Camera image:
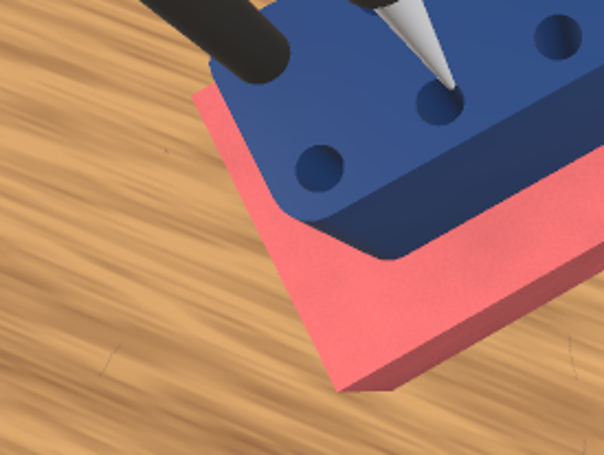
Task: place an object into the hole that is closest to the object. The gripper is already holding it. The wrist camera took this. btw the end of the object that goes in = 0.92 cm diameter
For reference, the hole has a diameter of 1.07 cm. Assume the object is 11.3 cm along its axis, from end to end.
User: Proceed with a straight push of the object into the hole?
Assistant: Not yet. Shift the object 3 mm to the left and 2 mm toward the bottom of the picture. Then guide it straight in.
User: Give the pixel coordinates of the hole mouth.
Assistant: (440, 102)
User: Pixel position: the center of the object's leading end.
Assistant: (450, 85)
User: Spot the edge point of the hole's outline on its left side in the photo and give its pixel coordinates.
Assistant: (415, 102)
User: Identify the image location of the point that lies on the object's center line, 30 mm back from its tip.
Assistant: (413, 26)
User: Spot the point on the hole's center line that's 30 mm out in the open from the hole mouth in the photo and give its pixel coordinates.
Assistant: (403, 49)
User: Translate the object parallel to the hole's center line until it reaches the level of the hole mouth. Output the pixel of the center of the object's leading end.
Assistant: (454, 91)
